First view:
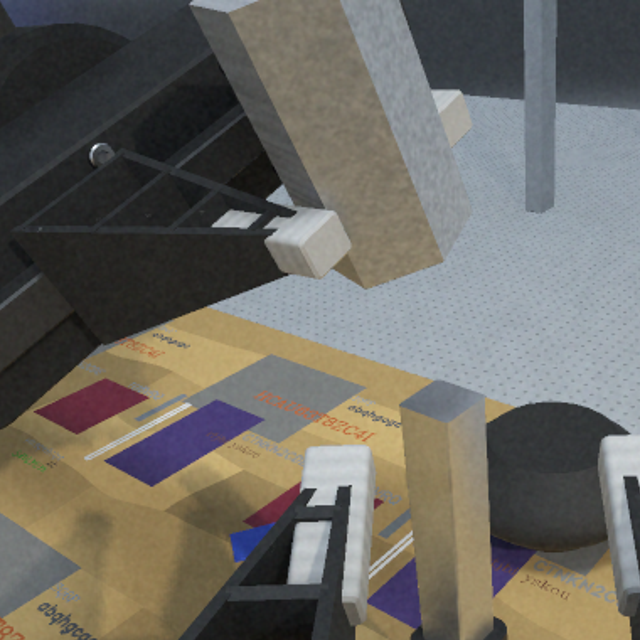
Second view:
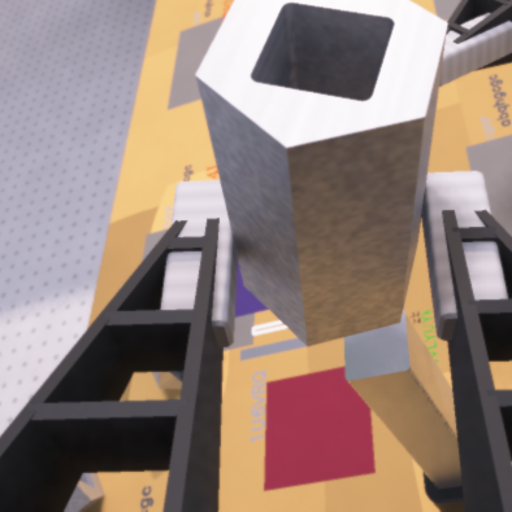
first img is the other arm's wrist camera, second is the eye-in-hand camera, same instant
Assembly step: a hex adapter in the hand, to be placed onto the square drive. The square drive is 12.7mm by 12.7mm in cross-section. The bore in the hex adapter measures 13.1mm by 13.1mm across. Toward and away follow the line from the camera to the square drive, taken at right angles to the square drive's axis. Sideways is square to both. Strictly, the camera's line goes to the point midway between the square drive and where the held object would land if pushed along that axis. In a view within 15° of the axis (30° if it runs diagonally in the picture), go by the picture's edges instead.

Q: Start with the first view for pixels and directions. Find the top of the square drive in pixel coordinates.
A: (442, 400)
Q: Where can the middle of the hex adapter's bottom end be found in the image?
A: (399, 239)
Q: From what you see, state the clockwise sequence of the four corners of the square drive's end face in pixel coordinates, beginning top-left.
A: (397, 405), (437, 378), (486, 395), (447, 423)
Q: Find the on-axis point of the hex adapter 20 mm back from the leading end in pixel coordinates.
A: (354, 137)
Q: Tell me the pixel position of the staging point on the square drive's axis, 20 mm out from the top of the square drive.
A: (435, 308)
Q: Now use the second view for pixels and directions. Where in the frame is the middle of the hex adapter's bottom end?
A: (332, 264)
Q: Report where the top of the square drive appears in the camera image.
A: (375, 344)
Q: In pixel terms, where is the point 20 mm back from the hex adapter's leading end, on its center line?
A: (329, 190)
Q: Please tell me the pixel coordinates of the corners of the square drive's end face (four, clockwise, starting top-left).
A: (343, 320), (404, 308), (410, 369), (345, 381)
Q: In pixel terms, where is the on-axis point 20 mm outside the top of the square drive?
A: (338, 292)
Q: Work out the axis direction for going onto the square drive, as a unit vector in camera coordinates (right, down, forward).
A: [0.38, 0.63, 0.68]
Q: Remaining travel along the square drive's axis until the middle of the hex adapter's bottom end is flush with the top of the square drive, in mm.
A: 34 mm
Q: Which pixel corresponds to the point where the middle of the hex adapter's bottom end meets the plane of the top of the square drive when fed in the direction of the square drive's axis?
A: (397, 359)
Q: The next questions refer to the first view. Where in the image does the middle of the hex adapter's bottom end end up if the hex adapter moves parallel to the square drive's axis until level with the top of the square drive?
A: (414, 403)
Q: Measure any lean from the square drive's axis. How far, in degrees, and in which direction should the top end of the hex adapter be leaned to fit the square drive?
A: 15.9° to the right
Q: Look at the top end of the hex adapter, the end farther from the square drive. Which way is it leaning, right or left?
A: Left
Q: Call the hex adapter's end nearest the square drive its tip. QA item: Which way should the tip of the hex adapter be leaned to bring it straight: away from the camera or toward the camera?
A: The tip should be leaned 12.6° toward the camera.
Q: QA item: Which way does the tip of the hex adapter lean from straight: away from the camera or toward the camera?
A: The tip leans 12.6° away from the camera.
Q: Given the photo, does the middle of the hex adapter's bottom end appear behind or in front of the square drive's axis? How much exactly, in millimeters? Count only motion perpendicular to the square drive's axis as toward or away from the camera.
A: 0 mm
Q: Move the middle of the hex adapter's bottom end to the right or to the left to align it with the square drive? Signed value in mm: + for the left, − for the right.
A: -6
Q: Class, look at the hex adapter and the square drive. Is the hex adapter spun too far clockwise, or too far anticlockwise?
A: clockwise
